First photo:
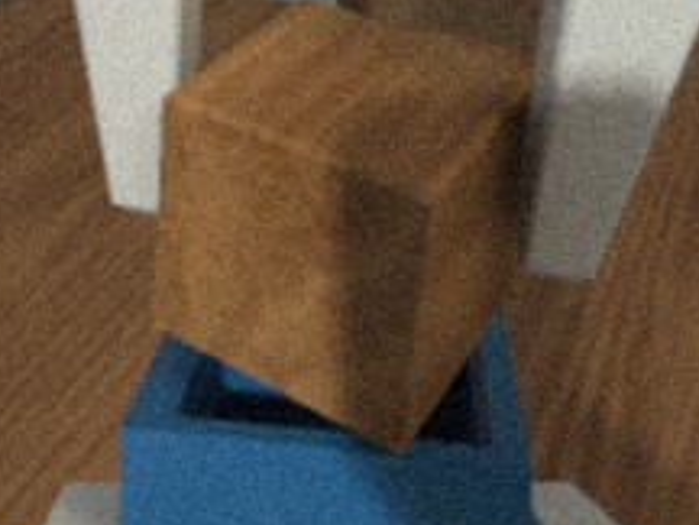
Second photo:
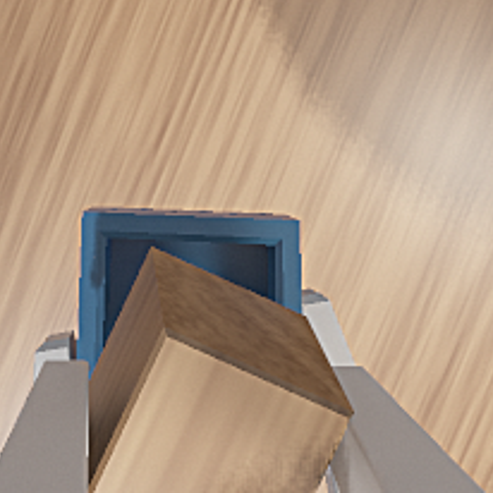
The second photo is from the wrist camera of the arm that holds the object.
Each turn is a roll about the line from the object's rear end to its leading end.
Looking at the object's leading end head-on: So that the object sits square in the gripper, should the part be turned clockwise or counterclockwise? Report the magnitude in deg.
Clockwise, 23°
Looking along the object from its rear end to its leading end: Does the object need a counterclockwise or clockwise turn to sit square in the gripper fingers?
Counterclockwise
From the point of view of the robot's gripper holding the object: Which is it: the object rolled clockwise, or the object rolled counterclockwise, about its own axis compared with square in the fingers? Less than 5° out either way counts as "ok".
Clockwise
